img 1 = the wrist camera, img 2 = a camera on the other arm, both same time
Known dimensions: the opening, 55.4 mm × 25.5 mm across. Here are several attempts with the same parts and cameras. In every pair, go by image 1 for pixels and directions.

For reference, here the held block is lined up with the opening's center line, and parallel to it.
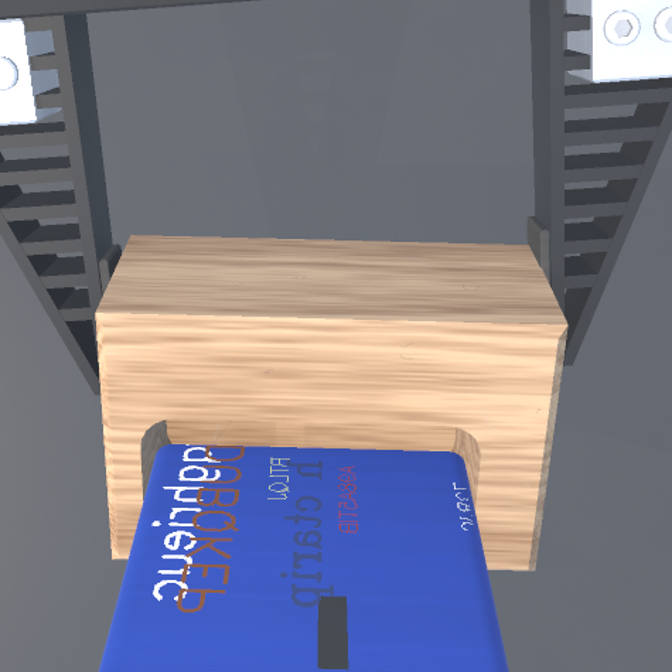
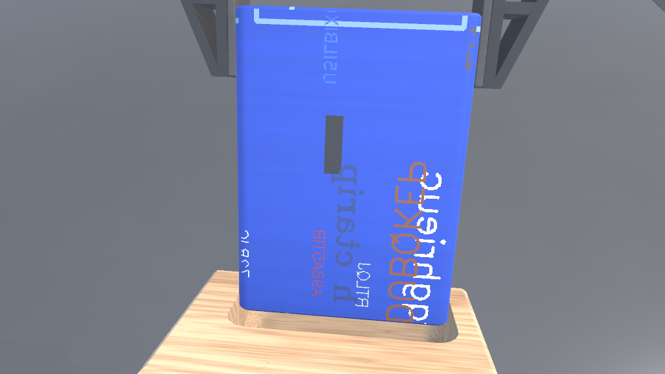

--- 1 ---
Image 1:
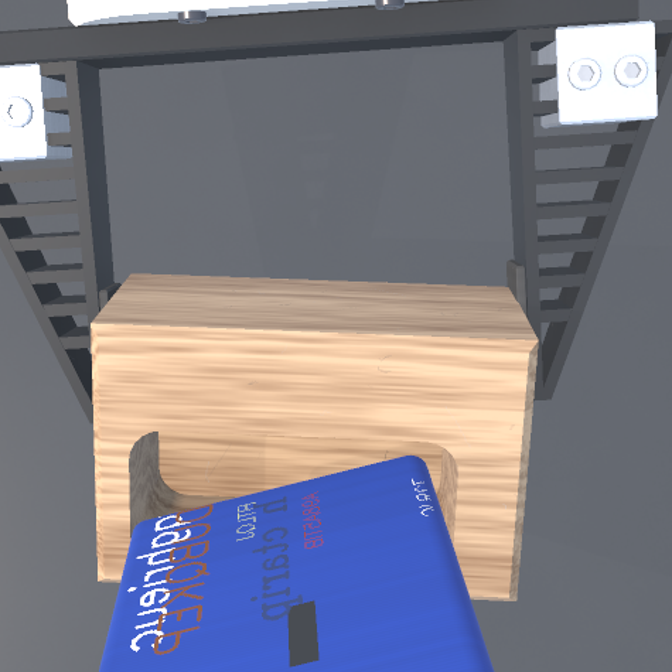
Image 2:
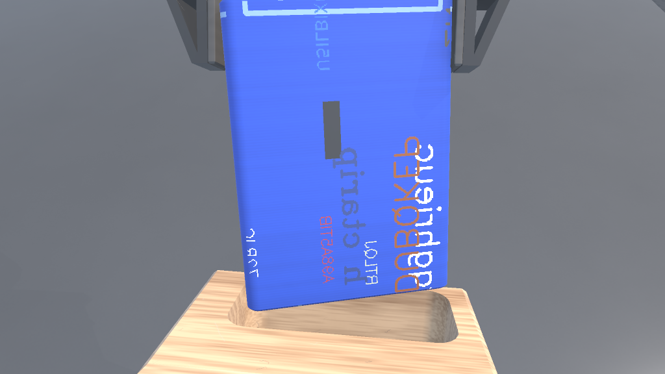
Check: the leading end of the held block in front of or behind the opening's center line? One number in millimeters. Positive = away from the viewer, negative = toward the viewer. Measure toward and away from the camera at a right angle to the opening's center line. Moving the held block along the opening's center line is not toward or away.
3.3
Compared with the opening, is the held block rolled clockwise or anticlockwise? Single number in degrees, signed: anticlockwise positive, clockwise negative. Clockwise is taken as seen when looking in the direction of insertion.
16
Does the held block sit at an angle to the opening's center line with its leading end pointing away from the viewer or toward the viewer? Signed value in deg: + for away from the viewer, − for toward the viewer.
0
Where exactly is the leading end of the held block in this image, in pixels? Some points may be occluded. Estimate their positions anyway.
(290, 538)
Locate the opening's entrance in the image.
(291, 506)
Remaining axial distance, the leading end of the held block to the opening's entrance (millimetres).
5.0 mm

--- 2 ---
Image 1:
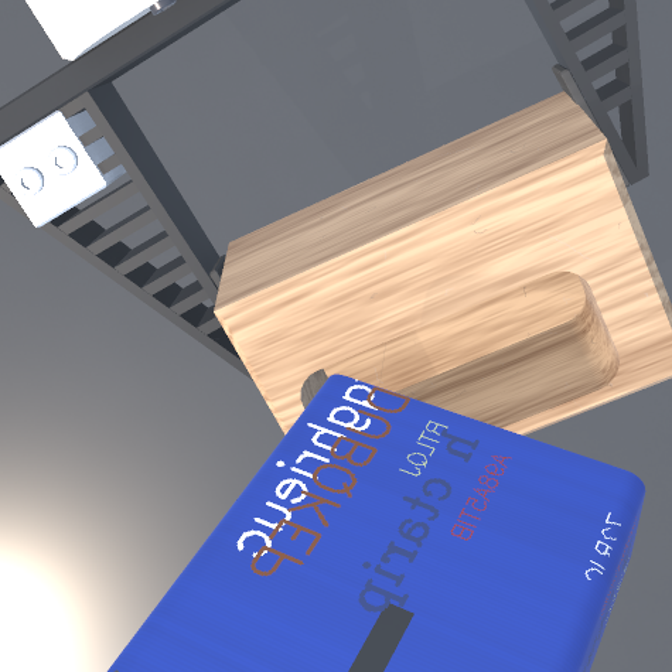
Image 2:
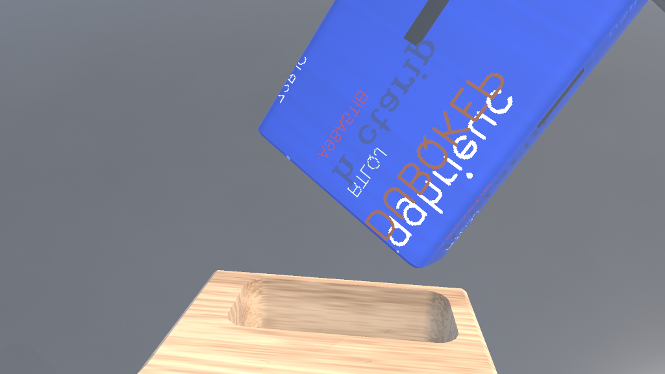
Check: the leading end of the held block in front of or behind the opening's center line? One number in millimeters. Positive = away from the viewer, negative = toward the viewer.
-3.4
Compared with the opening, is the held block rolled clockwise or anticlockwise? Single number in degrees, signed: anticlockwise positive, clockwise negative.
-27
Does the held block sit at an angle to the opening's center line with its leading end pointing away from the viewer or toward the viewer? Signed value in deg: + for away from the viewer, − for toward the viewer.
-6
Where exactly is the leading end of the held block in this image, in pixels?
(474, 464)
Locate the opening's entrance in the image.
(458, 380)
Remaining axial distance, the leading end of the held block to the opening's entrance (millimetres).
31.0 mm
